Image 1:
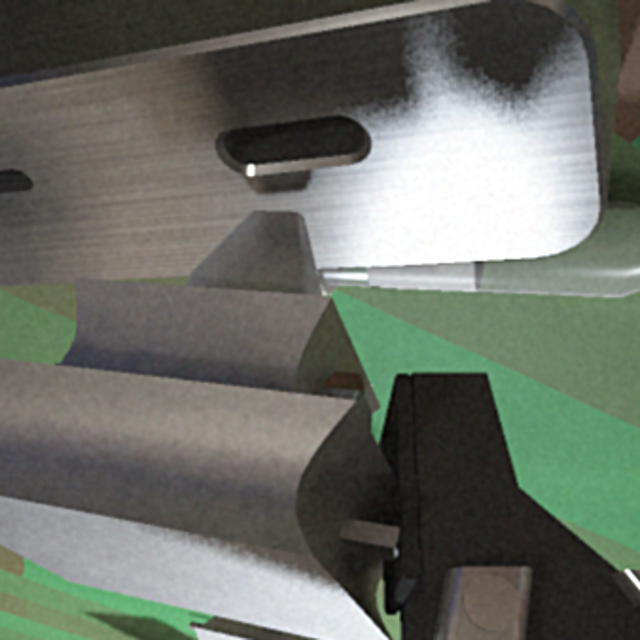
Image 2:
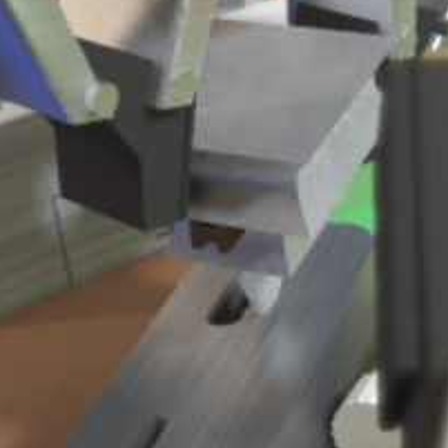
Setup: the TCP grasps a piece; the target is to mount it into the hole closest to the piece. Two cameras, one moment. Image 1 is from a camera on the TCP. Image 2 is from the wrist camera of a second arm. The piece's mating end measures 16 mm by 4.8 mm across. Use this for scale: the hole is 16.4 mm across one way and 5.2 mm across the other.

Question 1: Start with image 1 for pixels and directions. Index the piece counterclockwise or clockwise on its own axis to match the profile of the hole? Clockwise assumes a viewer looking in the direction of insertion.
counterclockwise

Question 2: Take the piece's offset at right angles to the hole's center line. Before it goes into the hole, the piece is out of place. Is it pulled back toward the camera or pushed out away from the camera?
Pushed out

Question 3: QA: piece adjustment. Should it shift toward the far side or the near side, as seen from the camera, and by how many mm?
Near side, 8.8 mm

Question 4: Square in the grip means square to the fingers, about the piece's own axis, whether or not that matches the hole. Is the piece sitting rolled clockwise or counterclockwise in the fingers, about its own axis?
counterclockwise

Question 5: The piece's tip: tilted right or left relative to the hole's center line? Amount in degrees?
right, 1°

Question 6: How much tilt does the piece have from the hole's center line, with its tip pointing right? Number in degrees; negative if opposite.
1

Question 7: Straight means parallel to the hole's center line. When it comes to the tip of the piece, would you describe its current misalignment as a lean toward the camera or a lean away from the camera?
Toward

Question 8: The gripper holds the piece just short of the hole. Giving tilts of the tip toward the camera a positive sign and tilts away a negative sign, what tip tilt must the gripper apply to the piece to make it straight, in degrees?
-6°

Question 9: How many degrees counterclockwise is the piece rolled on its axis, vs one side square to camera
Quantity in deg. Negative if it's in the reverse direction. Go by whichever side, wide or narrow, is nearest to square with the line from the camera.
30
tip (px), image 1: (277, 216)
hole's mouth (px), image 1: (291, 146)
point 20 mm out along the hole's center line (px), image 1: (243, 296)
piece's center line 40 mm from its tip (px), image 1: (166, 544)
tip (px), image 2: (267, 303)
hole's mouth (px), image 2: (235, 299)
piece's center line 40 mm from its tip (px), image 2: (249, 99)
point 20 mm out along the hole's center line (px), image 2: (219, 199)
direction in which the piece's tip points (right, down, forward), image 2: [0.05, 0.86, 0.51]
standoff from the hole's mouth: 2.1 mm
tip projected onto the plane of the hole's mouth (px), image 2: (269, 314)
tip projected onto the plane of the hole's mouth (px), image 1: (281, 202)

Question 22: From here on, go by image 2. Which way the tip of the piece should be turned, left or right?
It should be turned to the right.

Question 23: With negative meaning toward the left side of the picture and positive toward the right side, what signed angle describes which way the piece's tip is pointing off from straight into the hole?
-3°
